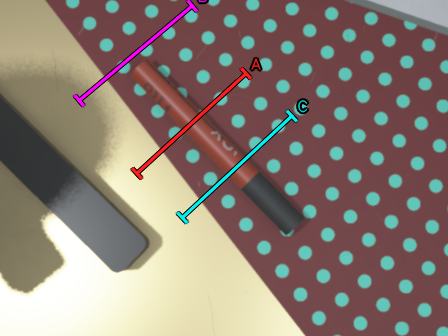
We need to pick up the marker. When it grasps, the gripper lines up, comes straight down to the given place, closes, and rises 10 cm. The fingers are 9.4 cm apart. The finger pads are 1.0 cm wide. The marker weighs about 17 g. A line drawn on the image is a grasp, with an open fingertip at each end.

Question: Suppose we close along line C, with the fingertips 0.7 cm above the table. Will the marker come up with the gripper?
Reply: Yes.
